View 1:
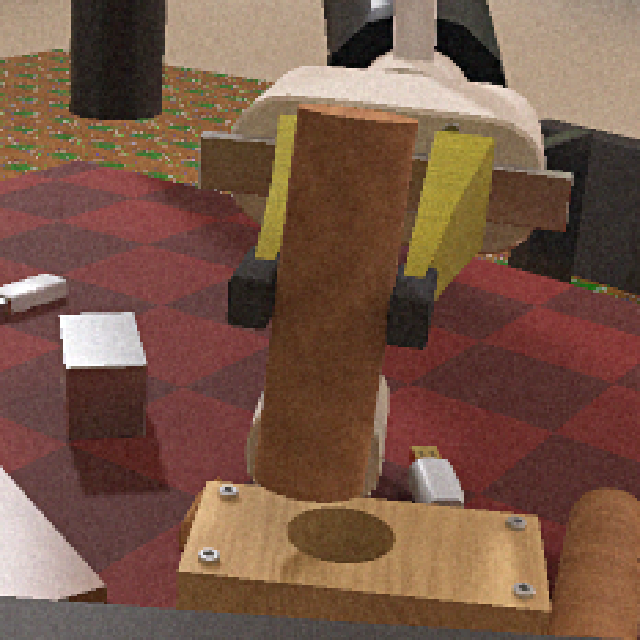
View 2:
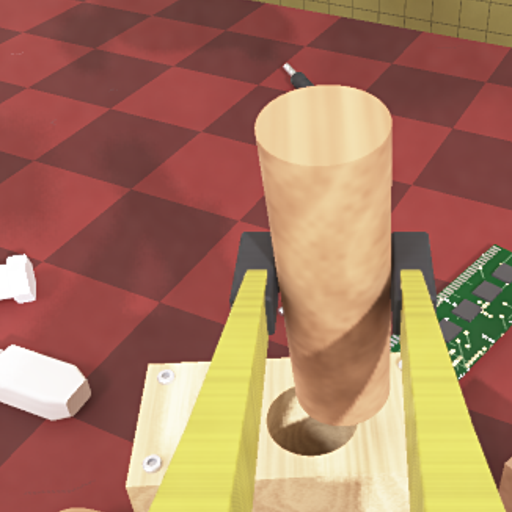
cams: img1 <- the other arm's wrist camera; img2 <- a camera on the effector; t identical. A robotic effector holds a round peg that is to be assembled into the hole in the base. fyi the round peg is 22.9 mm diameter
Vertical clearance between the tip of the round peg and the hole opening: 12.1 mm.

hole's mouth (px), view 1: [340, 534]
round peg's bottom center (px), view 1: [308, 480]
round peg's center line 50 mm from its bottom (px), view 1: [340, 244]
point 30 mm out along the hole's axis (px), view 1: [353, 406]
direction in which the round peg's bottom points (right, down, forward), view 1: [-0.11, 0.90, 0.43]
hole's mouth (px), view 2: [312, 417]
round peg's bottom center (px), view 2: [342, 385]
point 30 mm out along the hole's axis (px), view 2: [308, 333]
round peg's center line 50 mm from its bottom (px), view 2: [331, 235]
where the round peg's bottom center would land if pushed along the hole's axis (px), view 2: [343, 417]
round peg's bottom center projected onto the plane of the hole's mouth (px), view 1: [304, 529]
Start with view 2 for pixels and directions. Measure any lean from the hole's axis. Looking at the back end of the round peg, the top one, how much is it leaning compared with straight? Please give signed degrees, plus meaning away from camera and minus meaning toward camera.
-6°
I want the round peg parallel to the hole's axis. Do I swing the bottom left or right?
left
